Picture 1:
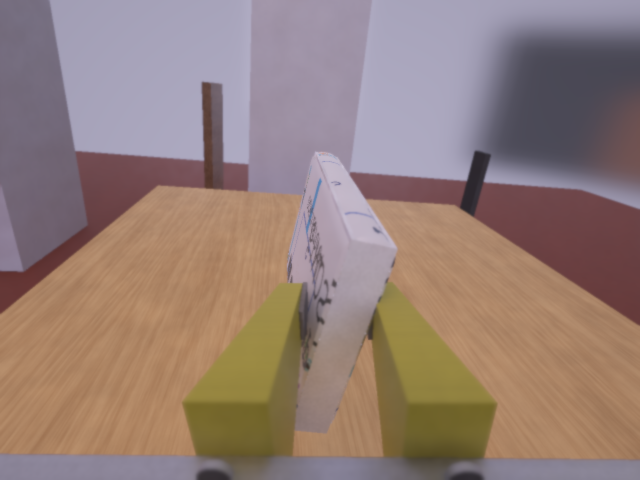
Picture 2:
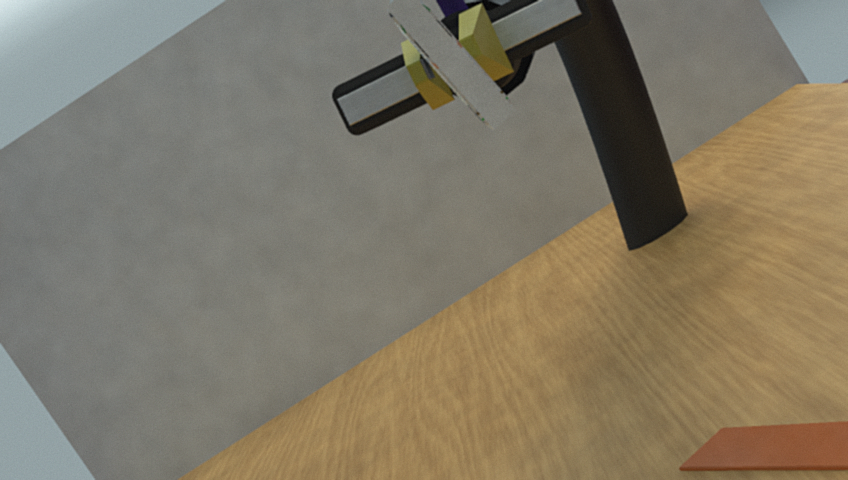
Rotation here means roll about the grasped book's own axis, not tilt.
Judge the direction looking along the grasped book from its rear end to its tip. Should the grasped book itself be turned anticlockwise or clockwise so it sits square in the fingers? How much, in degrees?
16° anticlockwise
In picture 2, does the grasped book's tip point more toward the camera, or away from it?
toward
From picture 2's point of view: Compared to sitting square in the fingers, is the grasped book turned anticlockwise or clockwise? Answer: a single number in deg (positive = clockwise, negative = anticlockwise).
-16
